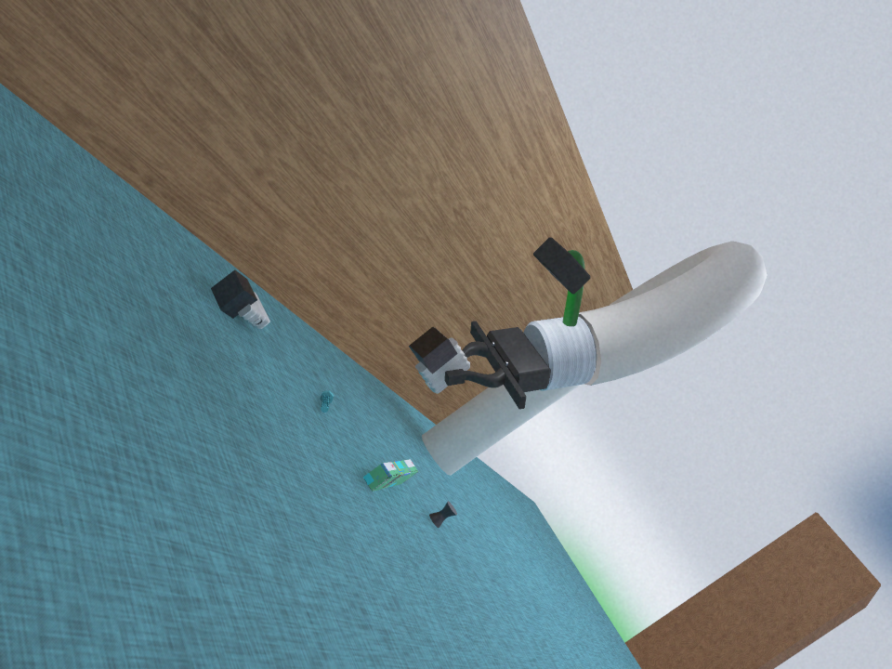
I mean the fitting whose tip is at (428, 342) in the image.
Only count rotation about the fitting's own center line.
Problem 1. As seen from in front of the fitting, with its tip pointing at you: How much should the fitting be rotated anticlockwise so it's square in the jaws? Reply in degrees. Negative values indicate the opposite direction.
-12
